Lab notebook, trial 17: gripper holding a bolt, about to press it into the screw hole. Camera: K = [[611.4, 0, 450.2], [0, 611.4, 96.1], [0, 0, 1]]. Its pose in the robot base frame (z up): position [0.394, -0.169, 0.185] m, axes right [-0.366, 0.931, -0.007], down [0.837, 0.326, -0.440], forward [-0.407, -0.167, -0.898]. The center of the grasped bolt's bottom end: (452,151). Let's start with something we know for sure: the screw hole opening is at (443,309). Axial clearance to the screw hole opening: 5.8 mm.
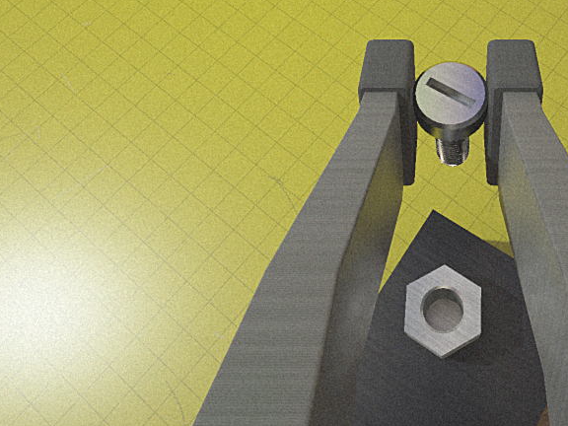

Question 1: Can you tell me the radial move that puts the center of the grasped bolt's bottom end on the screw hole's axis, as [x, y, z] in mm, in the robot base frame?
[33.9, 10.9, 0.0]

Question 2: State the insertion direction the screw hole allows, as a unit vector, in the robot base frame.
[0.00, 0.00, -1.00]

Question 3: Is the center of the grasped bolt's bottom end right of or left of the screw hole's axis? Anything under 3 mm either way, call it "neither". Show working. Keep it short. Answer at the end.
Tip at (452,151), screw hole at (443,309)
Gap along the axis ≈ 5.8 mm
Pushed straight in, it lands at (452,159)
Its miss has a component of 9.4 px right
Scale that way ≈ 4.2 px/mm
Offset = 9.4 / 4.2 = 2.2 mm
=> neither

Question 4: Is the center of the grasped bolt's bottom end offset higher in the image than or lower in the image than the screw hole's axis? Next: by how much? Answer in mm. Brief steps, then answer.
Tip at (452,151), screw hole at (443,309)
Gap along the axis ≈ 5.8 mm
Pushed straight in, it lands at (452,159)
Its miss has a component of 148.6 px up in the image
Scale that way ≈ 4.18 px/mm
Offset = 148.6 / 4.18 = 35.6 mm
=> higher, 35.6 mm

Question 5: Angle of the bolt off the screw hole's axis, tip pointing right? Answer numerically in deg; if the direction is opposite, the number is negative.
1

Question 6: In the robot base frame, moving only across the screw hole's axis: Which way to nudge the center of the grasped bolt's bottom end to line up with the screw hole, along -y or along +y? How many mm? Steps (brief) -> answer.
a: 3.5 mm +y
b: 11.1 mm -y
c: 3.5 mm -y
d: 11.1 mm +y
Move right ≈ -2.2 mm, along [-0.37, 0.93, 0.00]
Move down in the image ≈ 35.6 mm, along [0.93, 0.37, 0.00]
y: -2.2 × 0.93 + 35.6 × 0.37 = 11.1 mm
=> d

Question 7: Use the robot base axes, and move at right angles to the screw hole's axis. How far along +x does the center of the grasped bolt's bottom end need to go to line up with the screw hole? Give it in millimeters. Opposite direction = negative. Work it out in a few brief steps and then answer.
Move right ≈ -2.2 mm, along [-0.37, 0.93, 0.00]
Move down in the image ≈ 35.6 mm, along [0.93, 0.37, 0.00]
x: -2.2 × -0.37 + 35.6 × 0.93 = 33.9 mm
=> 33.9

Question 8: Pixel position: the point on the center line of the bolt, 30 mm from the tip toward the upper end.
(450,96)

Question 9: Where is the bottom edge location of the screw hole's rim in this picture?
(443,330)

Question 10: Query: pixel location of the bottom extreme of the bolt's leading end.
(452,166)

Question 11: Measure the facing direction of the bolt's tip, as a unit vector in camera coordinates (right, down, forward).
[0.02, 0.45, 0.90]

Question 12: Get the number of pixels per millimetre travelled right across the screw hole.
4.4
